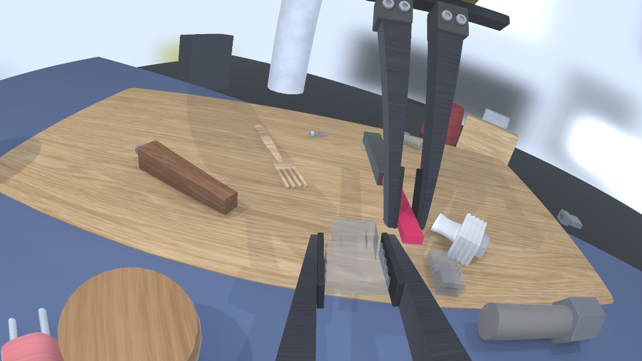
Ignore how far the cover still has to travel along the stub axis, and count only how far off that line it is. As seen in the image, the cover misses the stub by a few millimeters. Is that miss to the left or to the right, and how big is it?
To the left, 23.4 mm

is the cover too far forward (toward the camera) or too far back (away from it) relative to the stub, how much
too far forward, 13.5 mm

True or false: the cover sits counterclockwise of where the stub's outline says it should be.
True.

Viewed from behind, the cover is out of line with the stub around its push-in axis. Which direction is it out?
Counterclockwise

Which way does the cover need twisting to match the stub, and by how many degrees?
Clockwise, 5°
